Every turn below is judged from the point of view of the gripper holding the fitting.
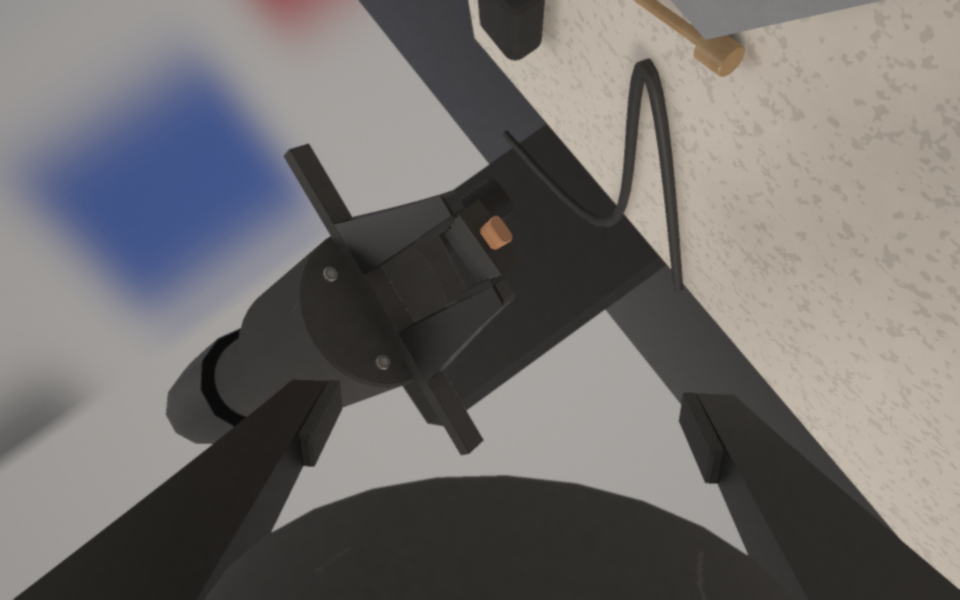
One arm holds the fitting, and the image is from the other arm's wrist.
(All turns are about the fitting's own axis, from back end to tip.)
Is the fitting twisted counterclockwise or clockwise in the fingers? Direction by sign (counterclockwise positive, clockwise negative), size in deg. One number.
-5.3
